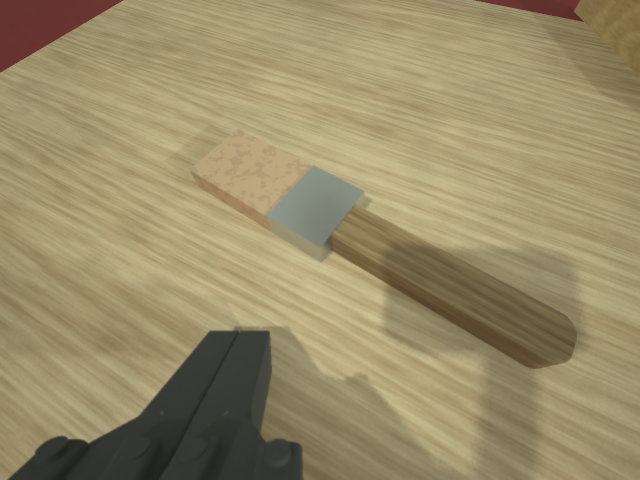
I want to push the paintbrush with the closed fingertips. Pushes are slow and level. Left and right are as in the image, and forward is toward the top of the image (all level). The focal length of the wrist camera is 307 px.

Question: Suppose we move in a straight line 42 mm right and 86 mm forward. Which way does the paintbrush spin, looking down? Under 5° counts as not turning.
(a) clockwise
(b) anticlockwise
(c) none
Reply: a

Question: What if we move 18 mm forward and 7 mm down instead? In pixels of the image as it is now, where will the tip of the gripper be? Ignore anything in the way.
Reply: [251, 305]

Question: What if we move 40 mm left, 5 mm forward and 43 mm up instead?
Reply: [15, 296]

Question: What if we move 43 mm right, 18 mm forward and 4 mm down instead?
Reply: [364, 302]
